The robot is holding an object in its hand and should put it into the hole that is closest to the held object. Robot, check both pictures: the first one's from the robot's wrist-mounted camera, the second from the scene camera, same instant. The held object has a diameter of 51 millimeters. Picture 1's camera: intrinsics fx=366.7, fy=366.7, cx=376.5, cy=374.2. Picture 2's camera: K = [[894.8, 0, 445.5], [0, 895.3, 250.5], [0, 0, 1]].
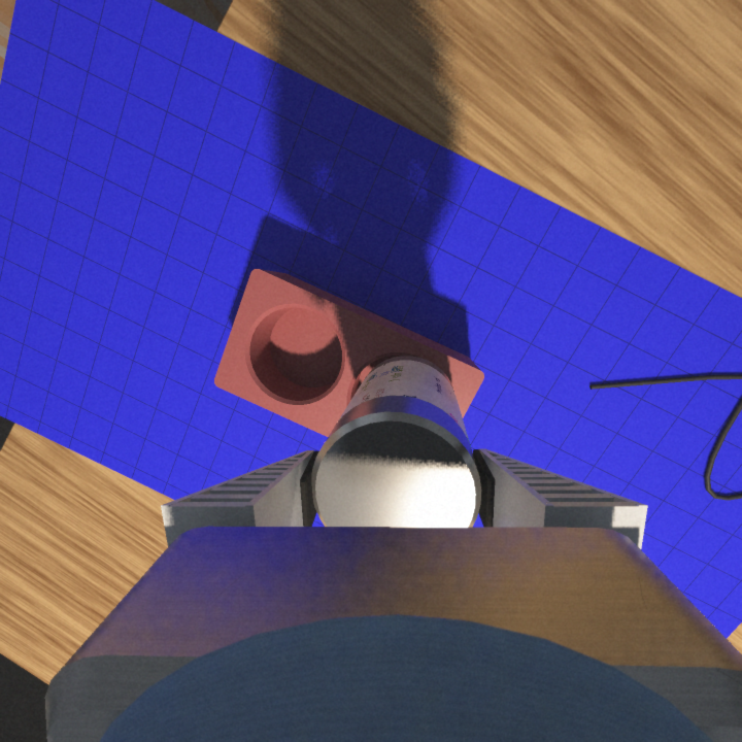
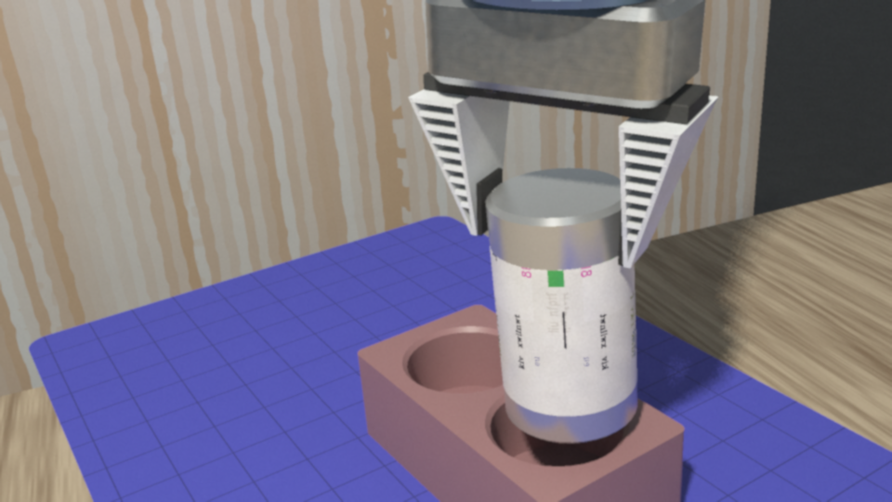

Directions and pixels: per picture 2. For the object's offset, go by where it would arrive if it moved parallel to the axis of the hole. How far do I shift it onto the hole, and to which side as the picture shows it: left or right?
5.8 mm to the left

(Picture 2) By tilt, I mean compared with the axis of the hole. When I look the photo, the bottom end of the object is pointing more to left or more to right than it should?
right
